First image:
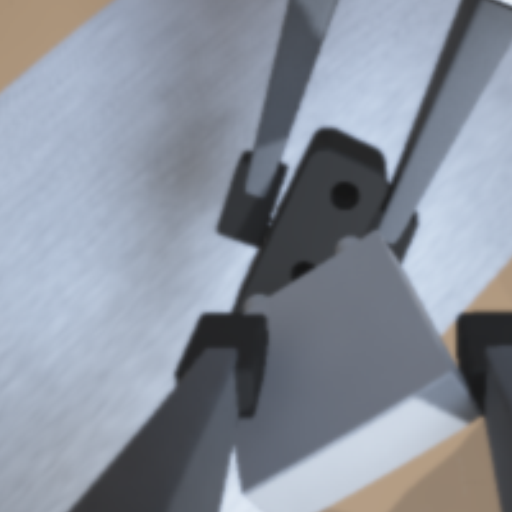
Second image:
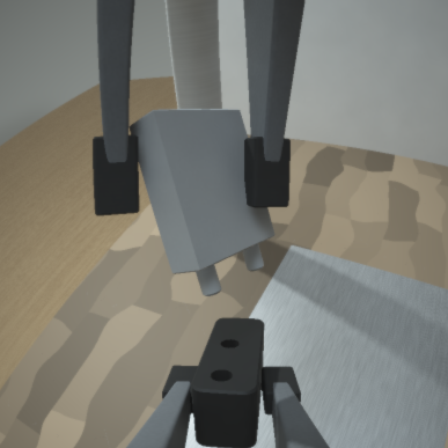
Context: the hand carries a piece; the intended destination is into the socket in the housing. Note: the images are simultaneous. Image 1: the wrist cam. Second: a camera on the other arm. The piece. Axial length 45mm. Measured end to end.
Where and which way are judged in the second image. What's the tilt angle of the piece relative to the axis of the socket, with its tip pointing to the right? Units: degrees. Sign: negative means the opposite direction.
15

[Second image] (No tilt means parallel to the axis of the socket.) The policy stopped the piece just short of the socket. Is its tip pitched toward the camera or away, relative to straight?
Its tip is pitched toward the camera.

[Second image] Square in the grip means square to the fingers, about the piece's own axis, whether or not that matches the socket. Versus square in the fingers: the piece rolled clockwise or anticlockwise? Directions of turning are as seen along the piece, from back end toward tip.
anticlockwise

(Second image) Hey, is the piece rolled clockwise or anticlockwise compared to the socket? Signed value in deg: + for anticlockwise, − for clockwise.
-33

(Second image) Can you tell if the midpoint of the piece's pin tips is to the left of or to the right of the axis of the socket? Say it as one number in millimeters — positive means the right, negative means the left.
3.0
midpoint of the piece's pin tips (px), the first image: (302, 276)
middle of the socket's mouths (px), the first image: (324, 236)
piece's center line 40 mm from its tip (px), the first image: (354, 431)
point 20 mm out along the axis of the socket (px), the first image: (319, 274)
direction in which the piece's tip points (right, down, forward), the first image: [-0.24, -0.38, 0.89]
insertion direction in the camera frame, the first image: [-0.02, -0.24, 0.97]
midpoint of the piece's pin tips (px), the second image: (236, 280)
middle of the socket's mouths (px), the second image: (226, 358)
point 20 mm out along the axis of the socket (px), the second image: (224, 293)
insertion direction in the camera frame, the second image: [0.00, 0.95, 0.32]
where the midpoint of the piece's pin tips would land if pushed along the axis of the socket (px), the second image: (236, 358)
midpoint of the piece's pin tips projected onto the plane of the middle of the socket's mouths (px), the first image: (310, 230)
